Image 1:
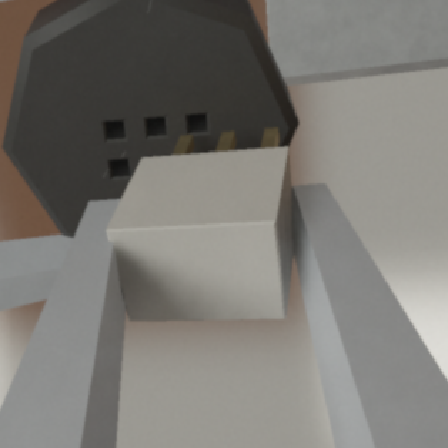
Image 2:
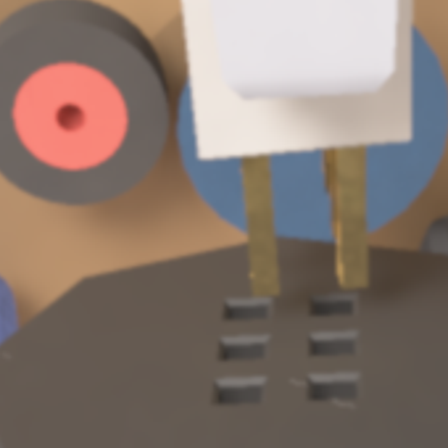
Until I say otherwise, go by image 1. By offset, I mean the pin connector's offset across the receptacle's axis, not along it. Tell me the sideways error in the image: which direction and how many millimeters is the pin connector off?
Right, 14 mm
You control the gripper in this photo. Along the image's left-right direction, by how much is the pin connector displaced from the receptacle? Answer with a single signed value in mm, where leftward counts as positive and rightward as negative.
-14 mm
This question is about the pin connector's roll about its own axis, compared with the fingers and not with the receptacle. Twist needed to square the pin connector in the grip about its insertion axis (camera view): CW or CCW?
CW
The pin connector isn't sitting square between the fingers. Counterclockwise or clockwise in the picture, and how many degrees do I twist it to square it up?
Clockwise, 5°
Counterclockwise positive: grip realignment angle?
-5°
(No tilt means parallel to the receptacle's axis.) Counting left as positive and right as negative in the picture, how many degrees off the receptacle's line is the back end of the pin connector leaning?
11°
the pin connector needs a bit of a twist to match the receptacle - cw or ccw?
cw
